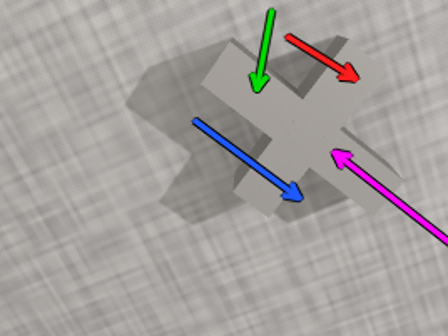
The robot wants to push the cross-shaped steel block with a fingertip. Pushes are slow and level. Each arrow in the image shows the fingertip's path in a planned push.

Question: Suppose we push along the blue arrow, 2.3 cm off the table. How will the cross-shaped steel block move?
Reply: It slides, and turns counterclockwise by about 45° (seen from above).

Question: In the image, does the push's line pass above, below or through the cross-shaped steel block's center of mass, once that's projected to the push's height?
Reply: Below it

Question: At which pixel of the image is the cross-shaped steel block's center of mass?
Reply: [303, 126]
